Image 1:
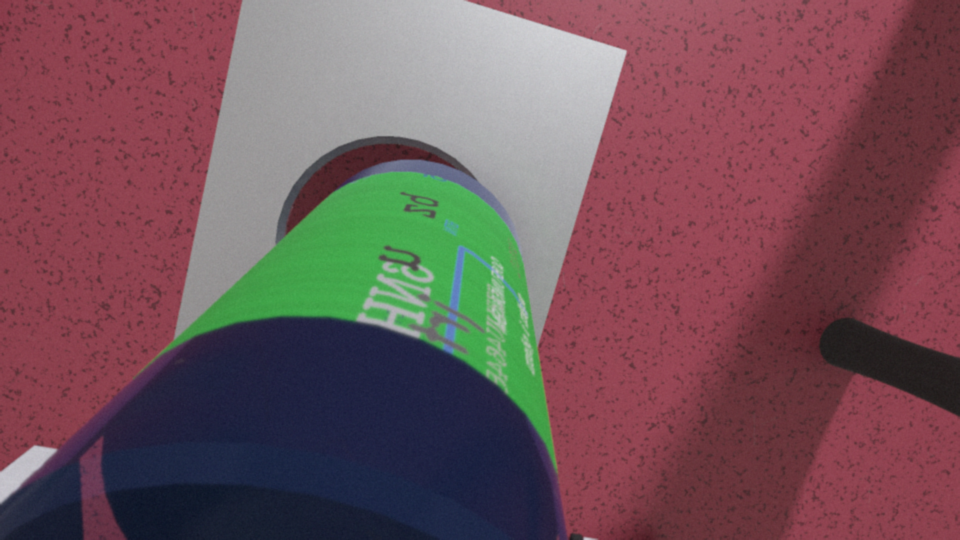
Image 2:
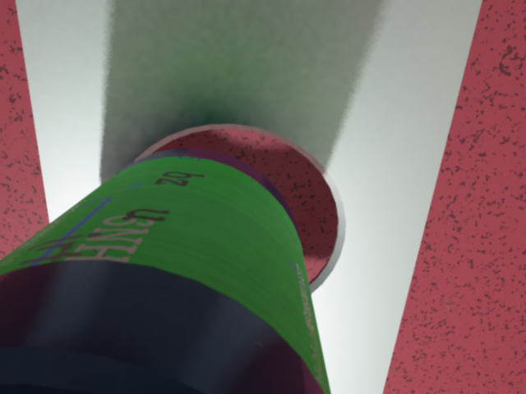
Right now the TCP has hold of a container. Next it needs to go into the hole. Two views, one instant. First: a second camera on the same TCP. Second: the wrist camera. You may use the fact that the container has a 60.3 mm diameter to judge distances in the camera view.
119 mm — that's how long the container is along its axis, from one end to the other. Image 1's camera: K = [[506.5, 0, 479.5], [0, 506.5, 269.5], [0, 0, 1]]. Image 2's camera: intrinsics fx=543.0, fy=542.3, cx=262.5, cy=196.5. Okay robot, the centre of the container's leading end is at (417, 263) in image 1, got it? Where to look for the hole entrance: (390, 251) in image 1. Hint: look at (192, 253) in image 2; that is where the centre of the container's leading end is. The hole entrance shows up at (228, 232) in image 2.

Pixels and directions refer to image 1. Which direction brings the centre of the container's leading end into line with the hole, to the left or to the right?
left
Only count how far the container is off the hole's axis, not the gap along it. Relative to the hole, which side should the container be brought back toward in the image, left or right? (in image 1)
Left
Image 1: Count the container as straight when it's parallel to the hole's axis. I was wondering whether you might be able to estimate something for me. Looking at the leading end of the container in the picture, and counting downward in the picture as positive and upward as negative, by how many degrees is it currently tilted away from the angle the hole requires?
-15.5°
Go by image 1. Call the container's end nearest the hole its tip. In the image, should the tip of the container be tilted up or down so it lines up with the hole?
down
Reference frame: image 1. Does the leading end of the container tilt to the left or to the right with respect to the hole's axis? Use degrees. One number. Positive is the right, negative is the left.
3.1
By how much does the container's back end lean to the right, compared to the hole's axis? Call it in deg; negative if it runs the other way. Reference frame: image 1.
-3.1
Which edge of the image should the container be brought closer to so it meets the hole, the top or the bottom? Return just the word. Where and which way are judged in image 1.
top
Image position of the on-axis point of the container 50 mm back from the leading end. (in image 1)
(384, 362)
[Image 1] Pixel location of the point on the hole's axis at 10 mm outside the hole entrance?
(385, 255)
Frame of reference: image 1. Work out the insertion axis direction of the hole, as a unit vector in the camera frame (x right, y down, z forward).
[-0.04, -0.14, 0.99]
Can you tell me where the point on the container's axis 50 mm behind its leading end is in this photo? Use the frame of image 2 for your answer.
(159, 343)
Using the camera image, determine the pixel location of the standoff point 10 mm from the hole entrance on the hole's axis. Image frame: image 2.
(226, 252)
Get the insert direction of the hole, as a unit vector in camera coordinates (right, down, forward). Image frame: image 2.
[0.00, -0.50, 0.87]
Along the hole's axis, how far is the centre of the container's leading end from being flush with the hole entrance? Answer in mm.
10.8 mm
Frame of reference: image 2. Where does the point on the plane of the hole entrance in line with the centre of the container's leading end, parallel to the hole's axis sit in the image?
(197, 232)
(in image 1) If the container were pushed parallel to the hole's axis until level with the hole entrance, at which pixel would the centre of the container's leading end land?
(420, 258)
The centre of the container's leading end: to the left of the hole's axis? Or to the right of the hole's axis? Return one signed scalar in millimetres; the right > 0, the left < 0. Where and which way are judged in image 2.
-9.4
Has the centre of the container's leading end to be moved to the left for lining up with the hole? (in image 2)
no
